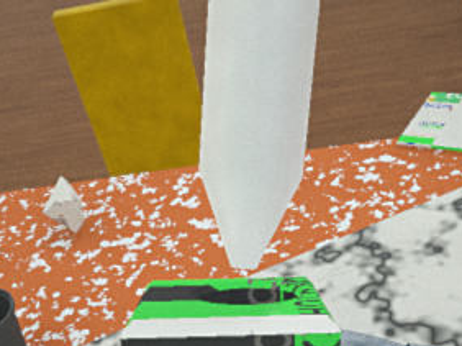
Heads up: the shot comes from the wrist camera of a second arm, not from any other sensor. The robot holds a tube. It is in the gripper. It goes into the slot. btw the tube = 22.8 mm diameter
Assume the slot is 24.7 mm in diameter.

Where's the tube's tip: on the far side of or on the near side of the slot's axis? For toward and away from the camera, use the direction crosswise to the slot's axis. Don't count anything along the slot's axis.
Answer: near side
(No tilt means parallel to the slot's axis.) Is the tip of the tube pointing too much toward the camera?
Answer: Yes
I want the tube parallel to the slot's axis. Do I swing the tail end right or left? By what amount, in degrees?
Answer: left, 6°
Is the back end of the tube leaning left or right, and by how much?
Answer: Right, 6°
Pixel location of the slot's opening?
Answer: (247, 292)
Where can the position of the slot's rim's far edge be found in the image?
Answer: (247, 282)
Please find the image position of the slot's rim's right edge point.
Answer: (297, 290)
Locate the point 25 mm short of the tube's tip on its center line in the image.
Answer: (252, 152)
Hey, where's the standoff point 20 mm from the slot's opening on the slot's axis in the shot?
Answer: (245, 207)
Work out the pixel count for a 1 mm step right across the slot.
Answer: 4.1
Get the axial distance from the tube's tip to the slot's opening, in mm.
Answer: 7.5 mm
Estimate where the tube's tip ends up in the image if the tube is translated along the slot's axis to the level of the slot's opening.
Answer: (244, 299)
